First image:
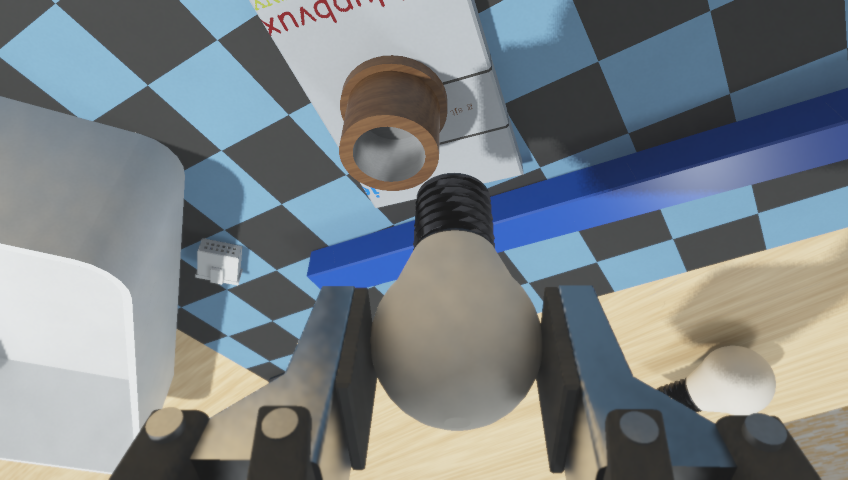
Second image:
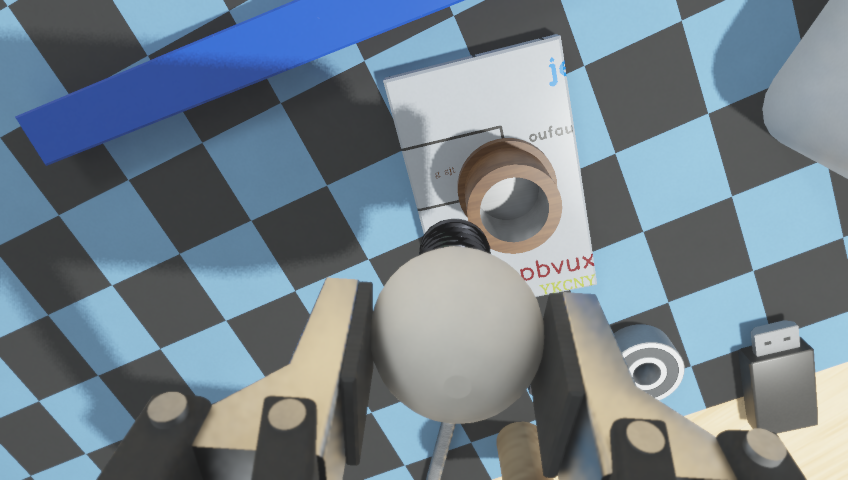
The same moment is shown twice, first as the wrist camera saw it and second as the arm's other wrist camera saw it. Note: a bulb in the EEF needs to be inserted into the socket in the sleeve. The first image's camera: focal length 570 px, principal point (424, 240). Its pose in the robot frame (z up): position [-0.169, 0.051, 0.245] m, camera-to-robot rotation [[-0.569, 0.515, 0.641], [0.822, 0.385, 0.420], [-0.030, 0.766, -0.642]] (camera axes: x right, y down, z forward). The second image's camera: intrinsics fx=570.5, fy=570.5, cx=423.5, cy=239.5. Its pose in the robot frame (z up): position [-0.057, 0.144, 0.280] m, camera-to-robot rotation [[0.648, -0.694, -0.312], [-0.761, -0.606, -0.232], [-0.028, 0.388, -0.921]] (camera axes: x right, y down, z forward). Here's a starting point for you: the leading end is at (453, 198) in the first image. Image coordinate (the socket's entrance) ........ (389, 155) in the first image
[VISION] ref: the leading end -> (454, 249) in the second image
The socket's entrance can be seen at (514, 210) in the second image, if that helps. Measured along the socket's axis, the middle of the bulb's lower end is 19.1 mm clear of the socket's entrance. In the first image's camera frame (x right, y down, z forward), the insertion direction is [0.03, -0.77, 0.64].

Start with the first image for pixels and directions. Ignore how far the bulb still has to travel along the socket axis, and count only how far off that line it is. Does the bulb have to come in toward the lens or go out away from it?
out
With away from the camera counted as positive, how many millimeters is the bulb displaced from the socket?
-5.4 mm
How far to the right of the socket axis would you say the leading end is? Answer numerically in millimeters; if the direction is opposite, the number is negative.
15.6
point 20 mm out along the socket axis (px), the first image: (382, 214)
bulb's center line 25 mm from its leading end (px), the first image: (454, 290)
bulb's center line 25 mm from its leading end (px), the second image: (455, 302)
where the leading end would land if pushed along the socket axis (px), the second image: (453, 221)
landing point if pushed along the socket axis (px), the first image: (452, 142)
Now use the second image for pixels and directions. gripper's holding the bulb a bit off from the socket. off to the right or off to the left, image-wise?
to the left
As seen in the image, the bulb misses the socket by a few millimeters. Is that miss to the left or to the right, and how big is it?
To the left, 16.5 mm
